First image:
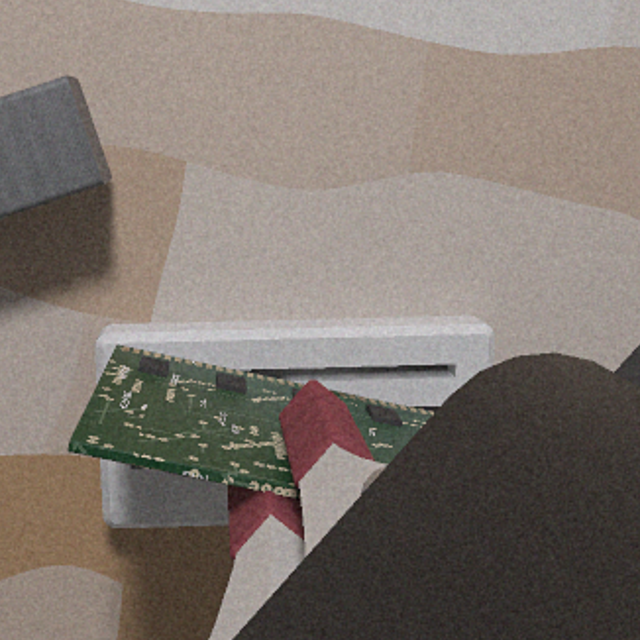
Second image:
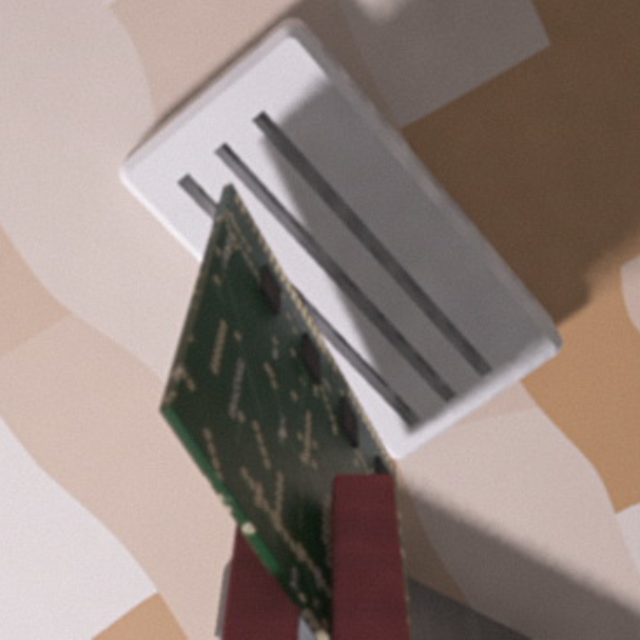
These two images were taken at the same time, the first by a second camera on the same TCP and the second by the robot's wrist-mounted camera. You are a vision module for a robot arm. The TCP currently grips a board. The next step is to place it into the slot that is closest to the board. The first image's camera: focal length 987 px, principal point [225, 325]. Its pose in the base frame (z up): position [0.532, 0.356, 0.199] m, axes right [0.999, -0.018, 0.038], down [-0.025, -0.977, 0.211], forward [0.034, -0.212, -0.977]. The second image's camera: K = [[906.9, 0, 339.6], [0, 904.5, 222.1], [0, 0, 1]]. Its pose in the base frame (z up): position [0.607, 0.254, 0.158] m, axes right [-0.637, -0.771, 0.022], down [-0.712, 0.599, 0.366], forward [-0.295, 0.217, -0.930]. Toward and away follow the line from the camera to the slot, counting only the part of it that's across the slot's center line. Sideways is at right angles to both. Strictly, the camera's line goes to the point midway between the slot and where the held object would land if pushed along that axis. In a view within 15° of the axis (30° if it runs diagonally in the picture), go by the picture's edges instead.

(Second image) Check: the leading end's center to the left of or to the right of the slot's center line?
Right
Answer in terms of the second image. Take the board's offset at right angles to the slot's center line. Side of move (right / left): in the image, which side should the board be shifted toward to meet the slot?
Left
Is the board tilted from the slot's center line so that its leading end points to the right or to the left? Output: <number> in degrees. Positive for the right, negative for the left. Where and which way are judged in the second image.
0
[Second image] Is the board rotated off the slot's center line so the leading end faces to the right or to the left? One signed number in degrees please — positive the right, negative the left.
0
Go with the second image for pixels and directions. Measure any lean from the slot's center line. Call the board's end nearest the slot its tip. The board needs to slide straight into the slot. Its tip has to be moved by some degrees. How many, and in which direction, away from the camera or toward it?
2 degrees, away from the camera.
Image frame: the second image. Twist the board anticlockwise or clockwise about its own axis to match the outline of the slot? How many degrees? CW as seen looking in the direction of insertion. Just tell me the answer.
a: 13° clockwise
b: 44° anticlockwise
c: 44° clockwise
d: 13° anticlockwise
d
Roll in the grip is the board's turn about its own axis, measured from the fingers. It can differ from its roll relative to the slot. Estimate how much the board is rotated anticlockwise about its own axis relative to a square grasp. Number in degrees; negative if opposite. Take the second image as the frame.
27
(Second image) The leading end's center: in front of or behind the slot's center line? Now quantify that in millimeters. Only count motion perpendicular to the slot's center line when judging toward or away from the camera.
2.3 mm behind
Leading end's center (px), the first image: [280, 383]
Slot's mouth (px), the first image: [292, 375]
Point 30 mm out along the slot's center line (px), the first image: [310, 421]
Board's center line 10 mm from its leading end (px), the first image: [283, 395]
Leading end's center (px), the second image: [315, 334]
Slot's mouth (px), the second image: [305, 307]
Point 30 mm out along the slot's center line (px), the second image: [303, 397]
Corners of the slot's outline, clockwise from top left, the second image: [176, 182], [188, 172], [421, 419], [410, 427]
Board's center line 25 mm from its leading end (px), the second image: [313, 419]
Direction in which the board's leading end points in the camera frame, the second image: [-0.01, -0.40, 0.91]
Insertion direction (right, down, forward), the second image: [-0.02, -0.37, 0.93]
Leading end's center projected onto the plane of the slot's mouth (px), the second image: [315, 319]
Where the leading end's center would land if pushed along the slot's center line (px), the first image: [277, 375]
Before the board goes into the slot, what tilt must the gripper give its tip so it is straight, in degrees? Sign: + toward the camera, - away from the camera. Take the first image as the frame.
+2°
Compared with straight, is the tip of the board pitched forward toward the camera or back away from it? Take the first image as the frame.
The tip is pitched back away from the camera.
